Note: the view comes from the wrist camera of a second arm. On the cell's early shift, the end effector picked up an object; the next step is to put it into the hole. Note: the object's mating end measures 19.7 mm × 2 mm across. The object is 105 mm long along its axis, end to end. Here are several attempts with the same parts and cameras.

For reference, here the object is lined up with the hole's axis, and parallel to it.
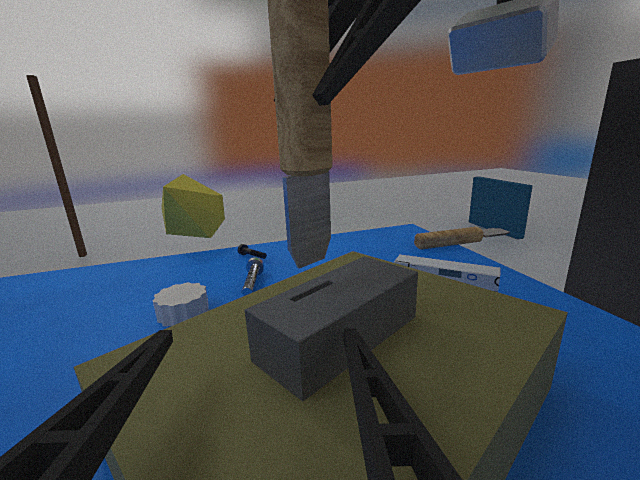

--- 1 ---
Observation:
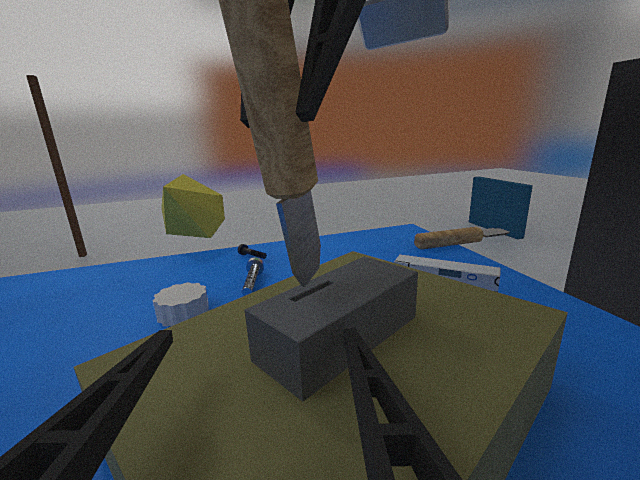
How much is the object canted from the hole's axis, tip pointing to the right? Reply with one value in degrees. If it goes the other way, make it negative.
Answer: 7
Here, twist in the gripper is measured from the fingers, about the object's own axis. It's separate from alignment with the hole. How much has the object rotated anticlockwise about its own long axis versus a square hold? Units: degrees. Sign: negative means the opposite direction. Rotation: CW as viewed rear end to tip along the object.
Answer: 0
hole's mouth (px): x=312, y=290
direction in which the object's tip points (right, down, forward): [0.16, 0.88, 0.45]

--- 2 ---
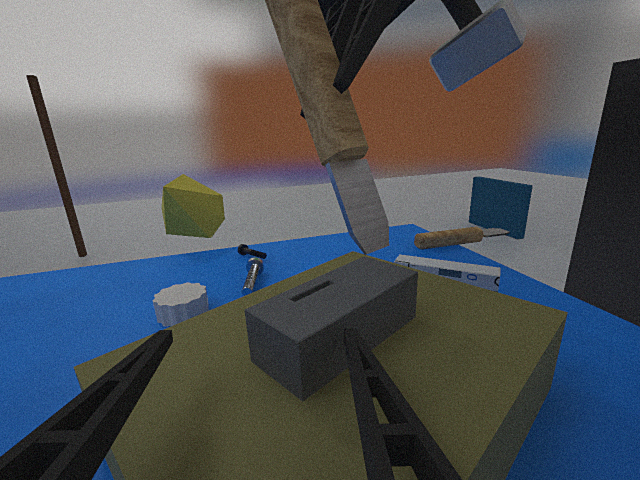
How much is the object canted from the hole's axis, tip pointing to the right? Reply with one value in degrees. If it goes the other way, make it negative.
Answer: 18
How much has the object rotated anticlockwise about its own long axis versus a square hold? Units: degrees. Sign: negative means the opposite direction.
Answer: 0
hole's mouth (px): x=312, y=290
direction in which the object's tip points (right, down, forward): [0.32, 0.95, -0.02]

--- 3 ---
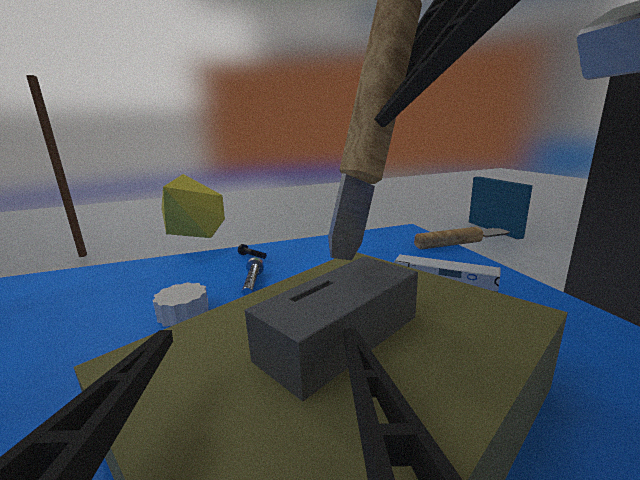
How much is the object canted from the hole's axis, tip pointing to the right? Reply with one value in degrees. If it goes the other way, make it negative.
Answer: -15
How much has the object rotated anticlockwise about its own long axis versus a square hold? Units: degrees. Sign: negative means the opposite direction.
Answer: 26
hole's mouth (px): x=312, y=290
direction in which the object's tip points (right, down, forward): [-0.22, 0.97, 0.06]

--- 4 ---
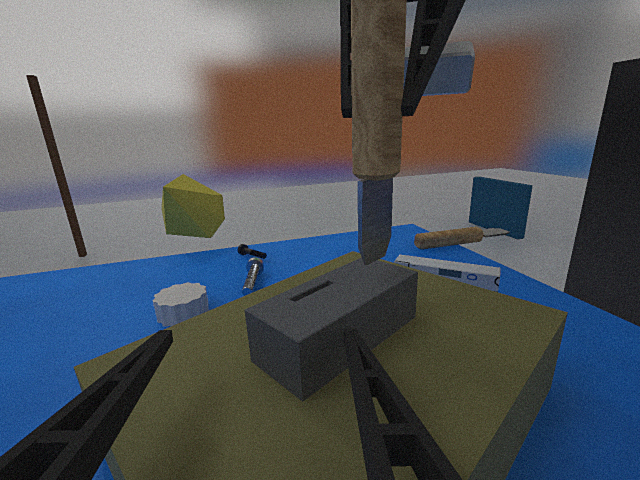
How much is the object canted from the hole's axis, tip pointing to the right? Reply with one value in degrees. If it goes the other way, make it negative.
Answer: 0
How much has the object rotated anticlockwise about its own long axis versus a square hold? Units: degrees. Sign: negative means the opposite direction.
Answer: -25
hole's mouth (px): x=312, y=290
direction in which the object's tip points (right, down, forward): [0.04, 0.94, 0.33]

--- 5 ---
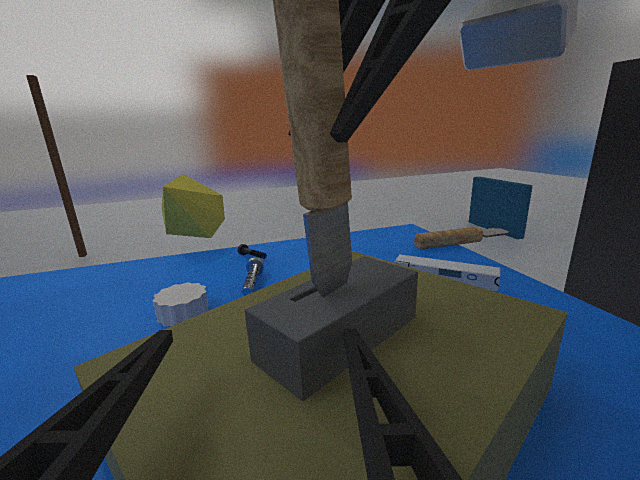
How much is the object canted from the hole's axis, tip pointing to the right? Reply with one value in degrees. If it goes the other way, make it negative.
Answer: 4
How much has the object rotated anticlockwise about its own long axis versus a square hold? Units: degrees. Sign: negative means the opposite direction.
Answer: 0
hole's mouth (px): x=312, y=290
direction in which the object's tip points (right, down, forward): [0.10, 0.91, 0.40]
